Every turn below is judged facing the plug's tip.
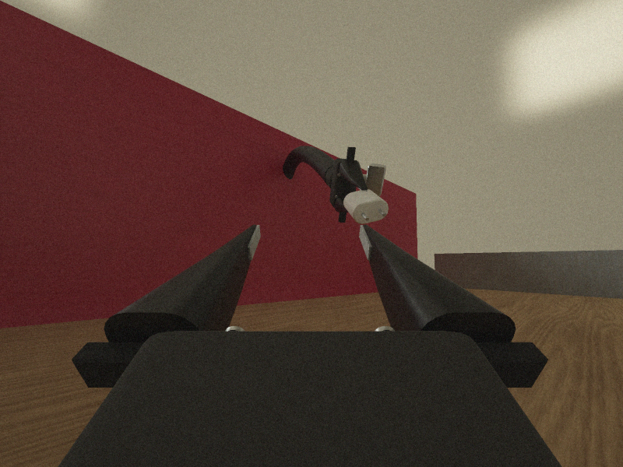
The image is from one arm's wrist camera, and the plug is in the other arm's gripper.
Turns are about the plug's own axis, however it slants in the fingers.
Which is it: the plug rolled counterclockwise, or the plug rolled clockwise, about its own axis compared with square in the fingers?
Counterclockwise
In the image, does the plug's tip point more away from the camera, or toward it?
Toward
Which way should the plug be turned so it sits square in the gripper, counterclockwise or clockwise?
Clockwise
